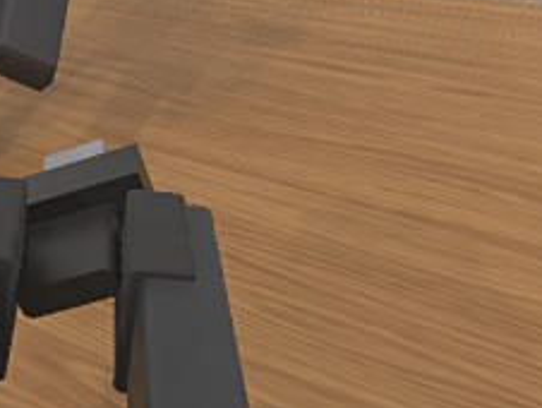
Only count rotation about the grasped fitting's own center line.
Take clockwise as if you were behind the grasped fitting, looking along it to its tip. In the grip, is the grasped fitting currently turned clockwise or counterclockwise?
Counterclockwise

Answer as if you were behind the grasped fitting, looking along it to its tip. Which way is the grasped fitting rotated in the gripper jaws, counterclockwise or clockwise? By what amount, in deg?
Counterclockwise, 24.4 deg
